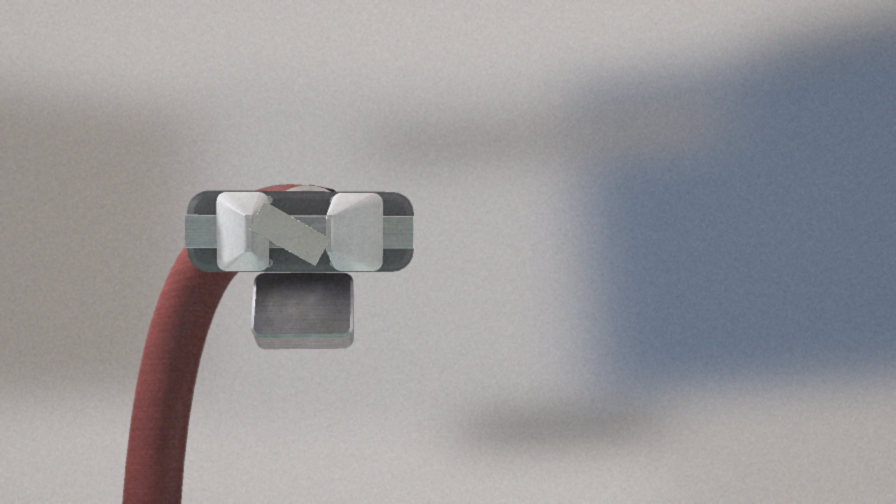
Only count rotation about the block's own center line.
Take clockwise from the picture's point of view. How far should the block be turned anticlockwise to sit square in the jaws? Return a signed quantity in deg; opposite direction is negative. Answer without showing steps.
29
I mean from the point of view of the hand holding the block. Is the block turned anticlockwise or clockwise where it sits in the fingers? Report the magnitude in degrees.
Anticlockwise, 29°
